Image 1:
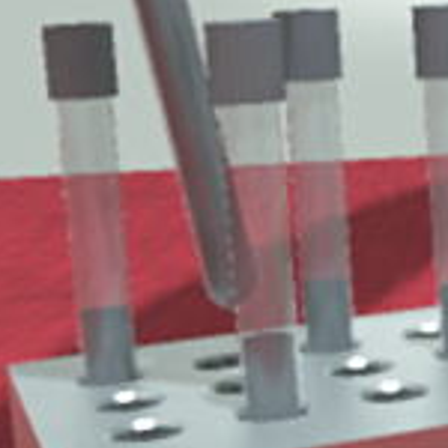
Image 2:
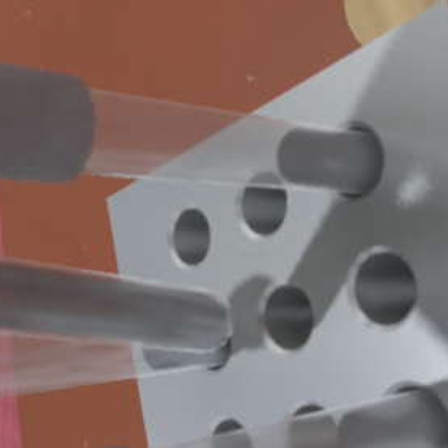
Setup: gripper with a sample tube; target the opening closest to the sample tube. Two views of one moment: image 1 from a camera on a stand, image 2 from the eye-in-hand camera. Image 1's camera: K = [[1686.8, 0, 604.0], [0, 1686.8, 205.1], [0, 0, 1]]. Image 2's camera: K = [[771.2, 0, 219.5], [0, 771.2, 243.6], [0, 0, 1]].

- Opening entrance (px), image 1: (247, 384)
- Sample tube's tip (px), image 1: (240, 307)
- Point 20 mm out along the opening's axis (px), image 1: (235, 251)
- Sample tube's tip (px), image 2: (225, 323)
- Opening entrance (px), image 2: (284, 317)
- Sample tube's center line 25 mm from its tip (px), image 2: (60, 302)
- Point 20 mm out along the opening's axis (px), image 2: (176, 328)
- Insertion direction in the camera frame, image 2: [0.74, 0.00, 0.68]
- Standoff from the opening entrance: 11.7 mm
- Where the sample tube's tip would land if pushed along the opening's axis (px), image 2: (285, 317)
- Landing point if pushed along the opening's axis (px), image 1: (247, 384)
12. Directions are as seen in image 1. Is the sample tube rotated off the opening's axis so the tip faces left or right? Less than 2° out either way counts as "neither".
Right
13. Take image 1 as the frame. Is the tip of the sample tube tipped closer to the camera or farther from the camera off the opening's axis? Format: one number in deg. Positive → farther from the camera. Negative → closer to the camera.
0.1
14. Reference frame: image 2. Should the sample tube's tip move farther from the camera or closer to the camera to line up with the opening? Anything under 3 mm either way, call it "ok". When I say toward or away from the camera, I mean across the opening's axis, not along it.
ok
